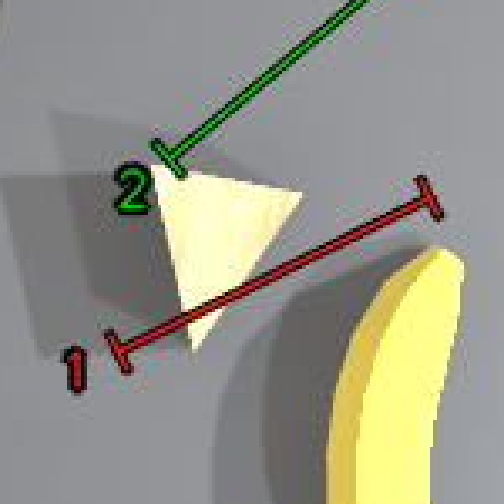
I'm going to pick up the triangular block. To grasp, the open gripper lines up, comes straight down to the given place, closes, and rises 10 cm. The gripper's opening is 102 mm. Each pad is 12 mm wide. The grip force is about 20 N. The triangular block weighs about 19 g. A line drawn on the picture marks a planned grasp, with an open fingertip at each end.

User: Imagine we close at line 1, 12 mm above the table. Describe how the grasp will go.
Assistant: It's held firmly, and lifts cleanly.
